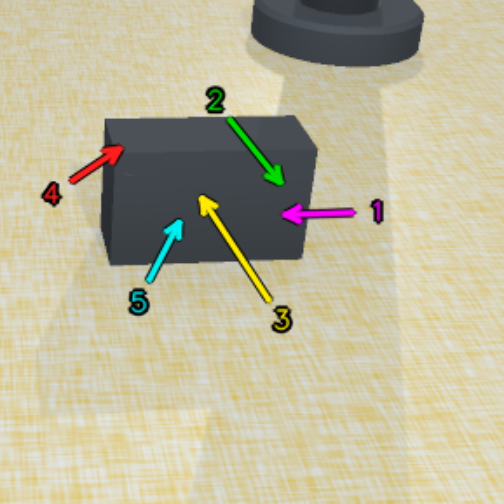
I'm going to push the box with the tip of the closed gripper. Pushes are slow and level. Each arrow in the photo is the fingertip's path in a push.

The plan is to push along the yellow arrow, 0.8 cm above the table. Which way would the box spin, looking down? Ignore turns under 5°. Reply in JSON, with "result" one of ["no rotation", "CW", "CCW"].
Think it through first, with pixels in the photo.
The push goes from [268, 300] to [202, 198].
In the photo, it goes mostly up.
The center of mass is at [203, 189]. Projected to the push's height, it's at [200, 224].
The push's line passes right of the center of mass.
Pushing up, right of the center of mass, turns it counterclockwise.
Answer: {"result": "CCW"}
